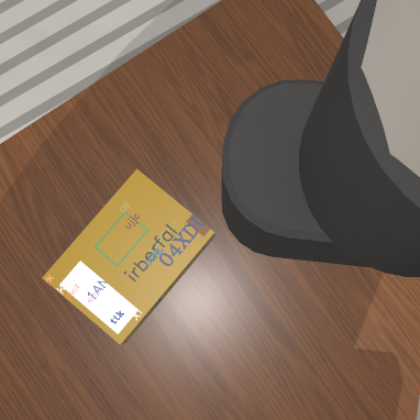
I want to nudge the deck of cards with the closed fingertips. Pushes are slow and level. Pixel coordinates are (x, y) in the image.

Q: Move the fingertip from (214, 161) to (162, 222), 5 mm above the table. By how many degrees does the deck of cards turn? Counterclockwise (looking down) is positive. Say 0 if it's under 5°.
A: 0
